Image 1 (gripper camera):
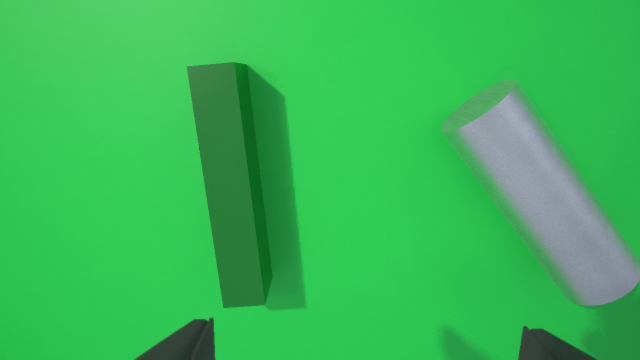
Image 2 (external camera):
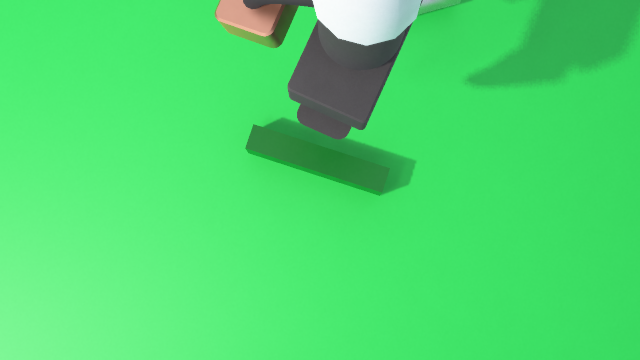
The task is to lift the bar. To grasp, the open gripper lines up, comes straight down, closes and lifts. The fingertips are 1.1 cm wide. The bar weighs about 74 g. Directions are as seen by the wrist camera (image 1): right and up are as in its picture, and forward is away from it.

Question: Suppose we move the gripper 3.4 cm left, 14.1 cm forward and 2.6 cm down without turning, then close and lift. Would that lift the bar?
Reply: No

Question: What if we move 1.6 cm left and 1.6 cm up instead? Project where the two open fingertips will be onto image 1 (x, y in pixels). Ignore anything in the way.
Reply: (143, 268) and (448, 276)

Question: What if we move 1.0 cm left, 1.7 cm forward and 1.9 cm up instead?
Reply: (193, 245) and (451, 252)

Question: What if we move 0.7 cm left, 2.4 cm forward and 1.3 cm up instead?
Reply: (211, 260) and (456, 267)

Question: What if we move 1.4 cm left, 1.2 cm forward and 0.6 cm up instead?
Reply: (170, 298) and (442, 306)

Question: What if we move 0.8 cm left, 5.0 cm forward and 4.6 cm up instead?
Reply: (226, 154) and (428, 159)
